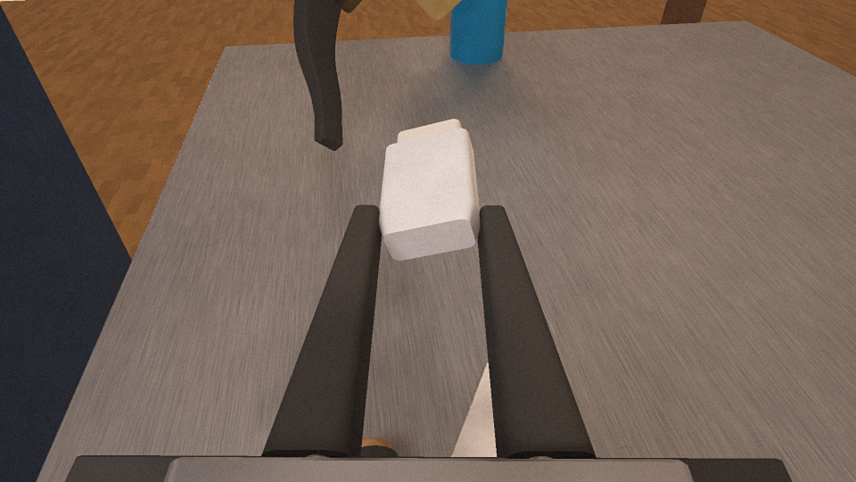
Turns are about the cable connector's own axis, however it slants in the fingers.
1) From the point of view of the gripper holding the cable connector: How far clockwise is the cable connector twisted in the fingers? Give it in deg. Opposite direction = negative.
-16
